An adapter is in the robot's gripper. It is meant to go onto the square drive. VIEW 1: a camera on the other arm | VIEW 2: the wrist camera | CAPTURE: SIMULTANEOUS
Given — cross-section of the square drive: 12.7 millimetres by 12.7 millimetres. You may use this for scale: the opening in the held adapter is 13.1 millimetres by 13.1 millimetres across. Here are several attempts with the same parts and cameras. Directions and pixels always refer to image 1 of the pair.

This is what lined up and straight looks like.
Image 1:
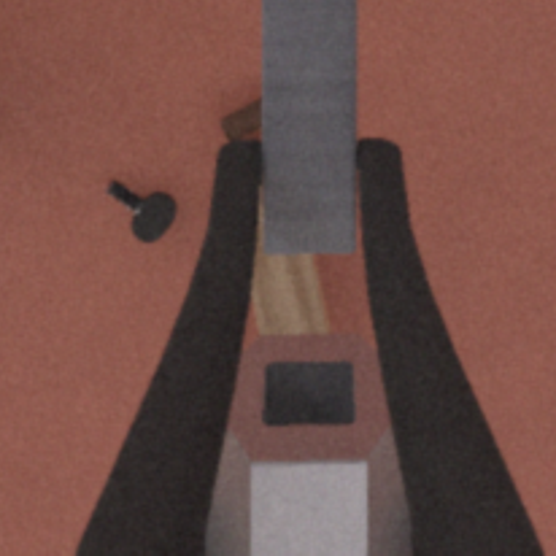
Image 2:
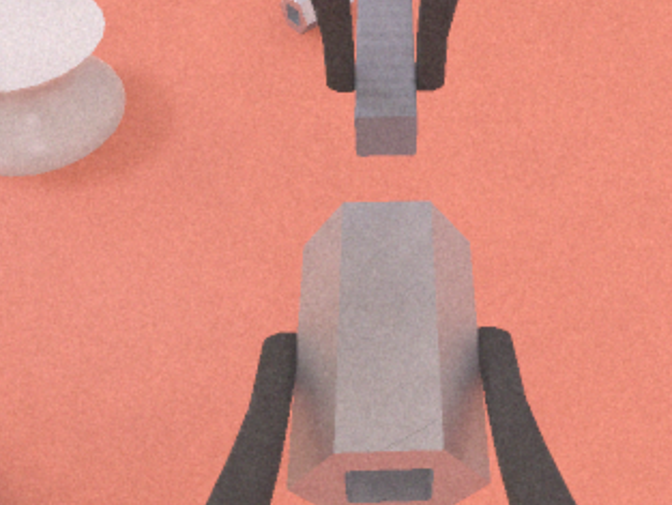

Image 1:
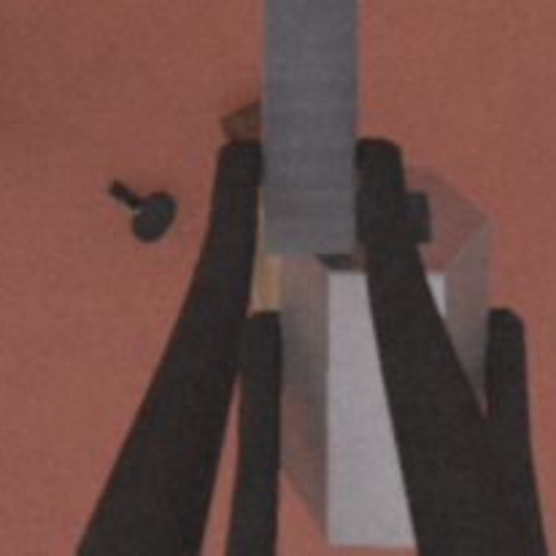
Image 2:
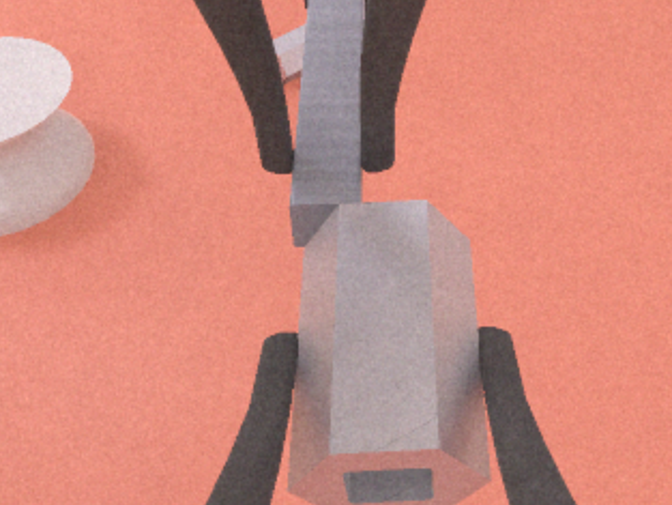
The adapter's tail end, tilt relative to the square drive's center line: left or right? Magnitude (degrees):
0°
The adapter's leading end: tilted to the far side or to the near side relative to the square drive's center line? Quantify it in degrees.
near side, 3°
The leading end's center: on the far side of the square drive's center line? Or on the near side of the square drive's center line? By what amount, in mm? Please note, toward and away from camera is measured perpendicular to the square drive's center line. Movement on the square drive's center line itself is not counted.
far side, 4.8 mm
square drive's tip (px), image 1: x=309, y=228

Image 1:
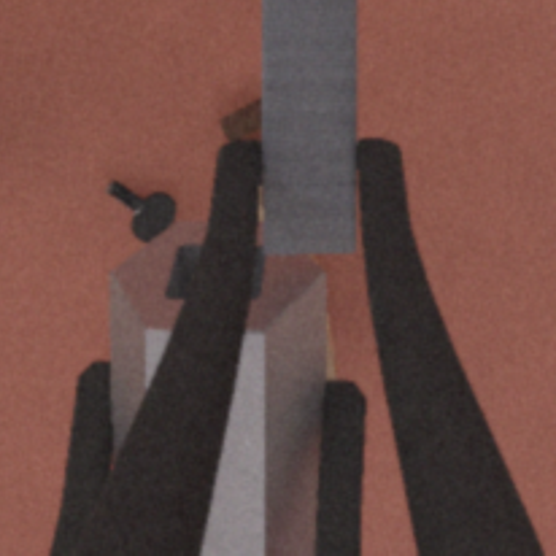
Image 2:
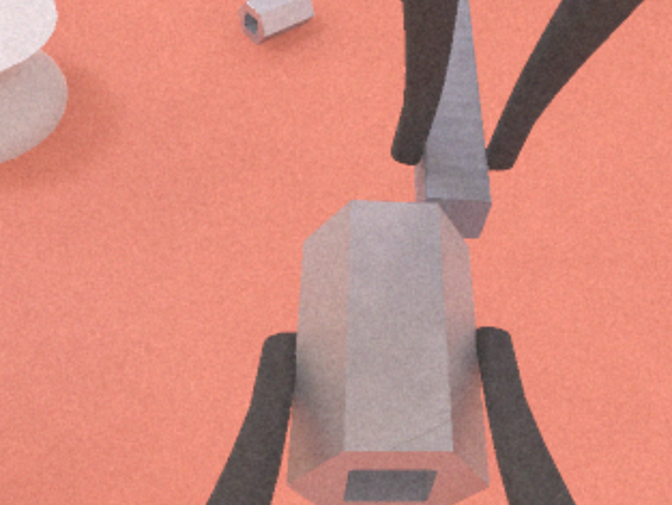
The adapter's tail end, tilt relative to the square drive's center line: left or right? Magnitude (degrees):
0°
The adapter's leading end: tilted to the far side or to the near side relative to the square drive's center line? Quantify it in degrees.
0°
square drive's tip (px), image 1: x=309, y=228

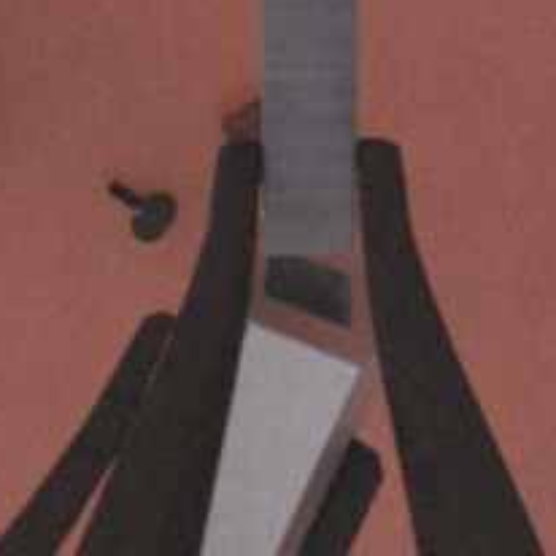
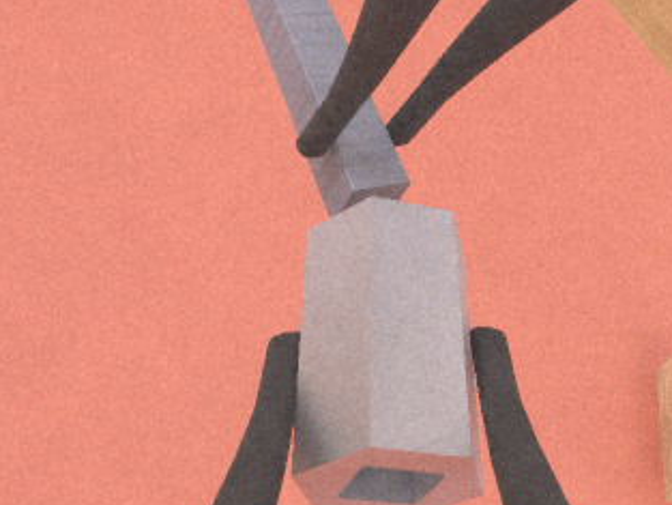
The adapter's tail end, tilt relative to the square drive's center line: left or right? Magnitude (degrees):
left, 23°
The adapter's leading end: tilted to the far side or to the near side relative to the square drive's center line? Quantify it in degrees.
far side, 1°
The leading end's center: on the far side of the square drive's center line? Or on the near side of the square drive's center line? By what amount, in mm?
near side, 0.2 mm
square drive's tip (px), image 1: x=309, y=228

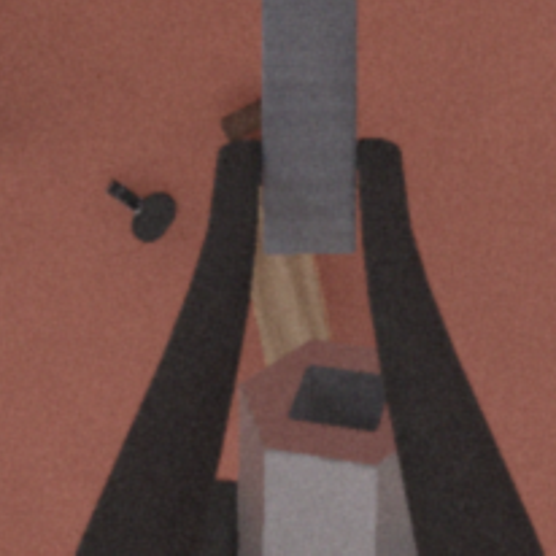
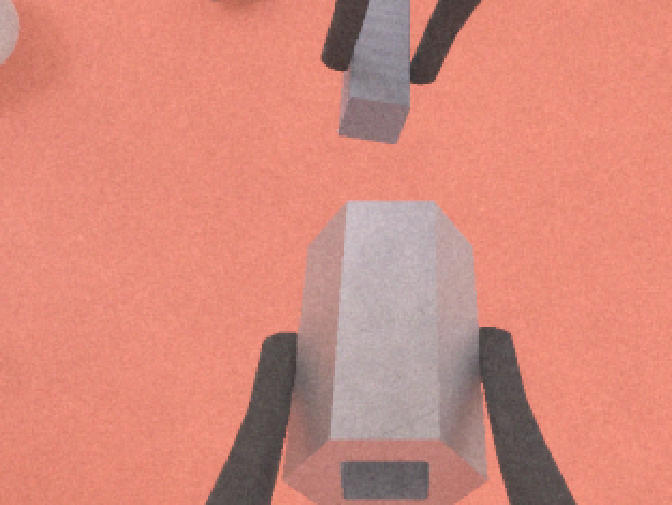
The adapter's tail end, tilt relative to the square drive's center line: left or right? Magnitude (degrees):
left, 1°
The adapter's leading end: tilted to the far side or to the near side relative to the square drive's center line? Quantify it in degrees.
far side, 4°
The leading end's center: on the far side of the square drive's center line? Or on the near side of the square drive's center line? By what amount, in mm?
far side, 2.0 mm
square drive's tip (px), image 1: x=309, y=228
